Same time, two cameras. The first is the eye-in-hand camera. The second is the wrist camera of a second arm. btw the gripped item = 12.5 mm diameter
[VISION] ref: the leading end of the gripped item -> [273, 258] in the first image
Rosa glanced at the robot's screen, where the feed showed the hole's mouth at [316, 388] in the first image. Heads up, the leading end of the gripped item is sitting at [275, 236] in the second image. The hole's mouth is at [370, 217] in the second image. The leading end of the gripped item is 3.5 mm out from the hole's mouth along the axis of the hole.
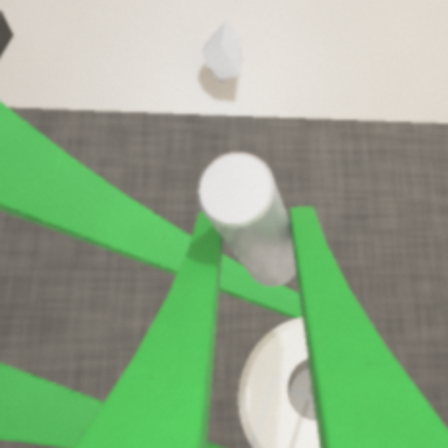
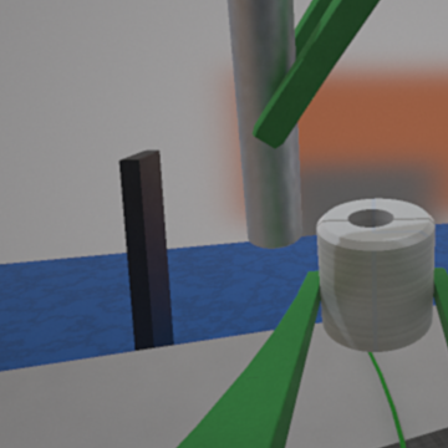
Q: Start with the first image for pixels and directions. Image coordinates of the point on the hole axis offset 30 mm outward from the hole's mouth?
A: [318, 377]

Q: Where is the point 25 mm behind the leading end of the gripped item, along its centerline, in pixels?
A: [259, 233]

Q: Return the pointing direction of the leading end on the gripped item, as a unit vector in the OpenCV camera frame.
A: [0.07, 0.45, 0.89]

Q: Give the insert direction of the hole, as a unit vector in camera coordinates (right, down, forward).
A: [0.00, 0.46, 0.89]

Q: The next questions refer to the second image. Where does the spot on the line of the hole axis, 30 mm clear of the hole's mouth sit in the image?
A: [368, 109]

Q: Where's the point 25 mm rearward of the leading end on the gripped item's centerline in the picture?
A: [269, 134]

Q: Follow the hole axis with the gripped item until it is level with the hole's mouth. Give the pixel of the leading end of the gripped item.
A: [276, 249]

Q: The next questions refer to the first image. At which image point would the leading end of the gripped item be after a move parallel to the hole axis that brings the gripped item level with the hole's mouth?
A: [274, 262]

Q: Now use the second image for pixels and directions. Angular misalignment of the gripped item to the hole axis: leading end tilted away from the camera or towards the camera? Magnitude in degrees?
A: 3 deg away

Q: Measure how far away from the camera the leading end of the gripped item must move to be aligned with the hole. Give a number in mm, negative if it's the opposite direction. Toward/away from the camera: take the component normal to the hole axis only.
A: 15

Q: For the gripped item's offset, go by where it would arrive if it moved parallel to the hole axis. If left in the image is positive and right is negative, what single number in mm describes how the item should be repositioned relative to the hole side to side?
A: -24 mm

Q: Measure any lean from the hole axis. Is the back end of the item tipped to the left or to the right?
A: right

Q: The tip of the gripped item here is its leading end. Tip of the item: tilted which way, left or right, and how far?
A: 2° to the left

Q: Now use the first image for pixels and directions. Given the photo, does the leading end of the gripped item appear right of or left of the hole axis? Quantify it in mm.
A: 10 mm left
